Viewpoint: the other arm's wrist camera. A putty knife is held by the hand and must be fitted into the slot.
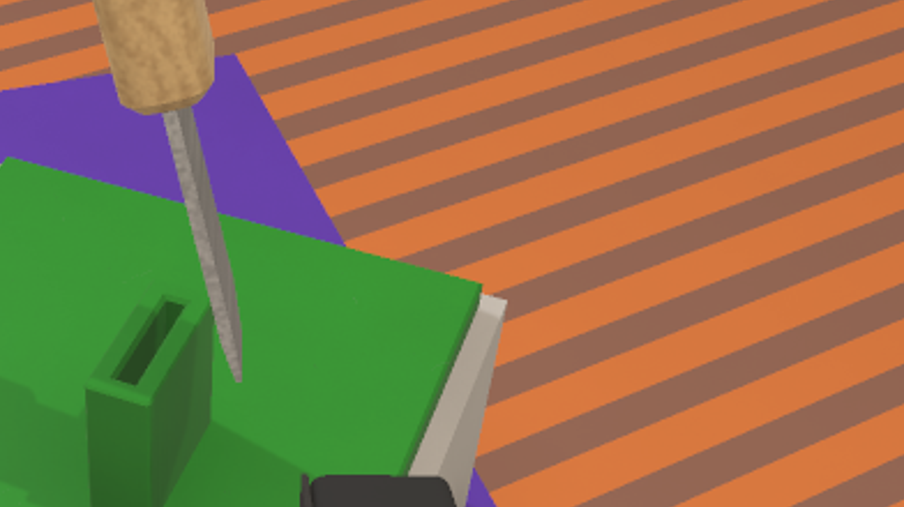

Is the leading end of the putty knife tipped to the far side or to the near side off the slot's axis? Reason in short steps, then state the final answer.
If it were straight, the putty knife would be seen about 46° from end-on
It's seen about 59° from end-on
Its upper end leans 59 - 46 = 13° to the far side, so its leading end points to the near side
Final answer: near side
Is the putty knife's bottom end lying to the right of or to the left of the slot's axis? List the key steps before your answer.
Leading end at (239, 356), slot at (151, 338)
Gap along the axis ≈ 4.9 mm
Pushed straight in, it lands at (237, 379)
Its miss has a component of 87.2 px right
Scale that way ≈ 6.44 px/mm
Offset = 87.2 / 6.44 = 13.5 mm
Final answer: right
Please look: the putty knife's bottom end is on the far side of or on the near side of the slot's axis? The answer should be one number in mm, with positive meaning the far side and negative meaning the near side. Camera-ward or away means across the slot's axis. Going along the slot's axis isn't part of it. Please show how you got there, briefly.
Leading end at (239, 356), slot at (151, 338)
Gap along the axis ≈ 4.9 mm
Pushed straight in, it lands at (237, 379)
Its miss has a component of 39.3 px to the near side
Scale that way ≈ 4.45 px/mm
Offset = 39.3 / 4.45 = 8.8 mm
Final answer: -8.8
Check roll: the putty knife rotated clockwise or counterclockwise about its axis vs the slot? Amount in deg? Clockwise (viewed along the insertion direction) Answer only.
counterclockwise, 22 degrees
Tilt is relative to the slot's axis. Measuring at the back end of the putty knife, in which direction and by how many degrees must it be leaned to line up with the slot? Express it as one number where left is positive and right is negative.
-14°
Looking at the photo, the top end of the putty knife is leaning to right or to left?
left
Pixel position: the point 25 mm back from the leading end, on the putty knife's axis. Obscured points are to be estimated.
(202, 211)
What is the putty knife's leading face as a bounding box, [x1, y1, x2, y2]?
[235, 331, 242, 382]
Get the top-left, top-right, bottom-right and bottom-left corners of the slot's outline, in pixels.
(166, 296), (185, 302), (136, 382), (115, 376)
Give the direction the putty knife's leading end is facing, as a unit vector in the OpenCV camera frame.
[0.21, 0.81, 0.54]
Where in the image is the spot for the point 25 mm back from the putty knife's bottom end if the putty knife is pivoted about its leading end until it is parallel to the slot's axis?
(245, 227)
